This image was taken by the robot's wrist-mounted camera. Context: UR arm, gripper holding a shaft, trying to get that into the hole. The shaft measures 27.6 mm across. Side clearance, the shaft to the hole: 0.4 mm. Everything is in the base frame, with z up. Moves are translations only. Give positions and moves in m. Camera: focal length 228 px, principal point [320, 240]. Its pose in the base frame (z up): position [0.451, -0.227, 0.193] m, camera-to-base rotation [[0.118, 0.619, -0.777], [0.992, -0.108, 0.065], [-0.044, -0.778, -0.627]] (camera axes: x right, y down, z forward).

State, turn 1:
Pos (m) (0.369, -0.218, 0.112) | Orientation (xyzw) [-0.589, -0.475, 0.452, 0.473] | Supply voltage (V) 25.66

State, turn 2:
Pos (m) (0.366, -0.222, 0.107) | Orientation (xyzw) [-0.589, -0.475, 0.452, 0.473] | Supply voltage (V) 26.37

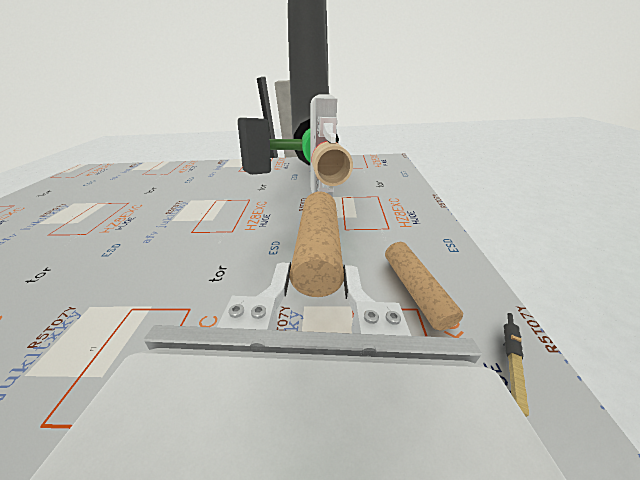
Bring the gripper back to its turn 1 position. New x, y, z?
(0.369, -0.218, 0.112)
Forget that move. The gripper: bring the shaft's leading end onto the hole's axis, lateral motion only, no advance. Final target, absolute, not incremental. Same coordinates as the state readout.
(0.362, -0.207, 0.135)
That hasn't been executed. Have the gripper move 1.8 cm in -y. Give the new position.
(0.366, -0.240, 0.107)
